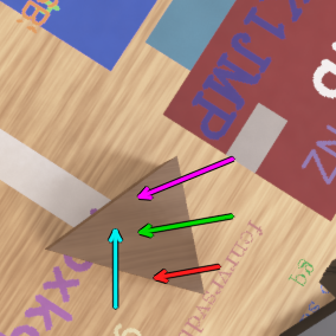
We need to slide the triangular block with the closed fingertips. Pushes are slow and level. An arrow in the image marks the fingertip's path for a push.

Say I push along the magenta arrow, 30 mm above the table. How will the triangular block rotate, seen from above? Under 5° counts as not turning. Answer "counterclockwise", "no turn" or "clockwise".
counterclockwise
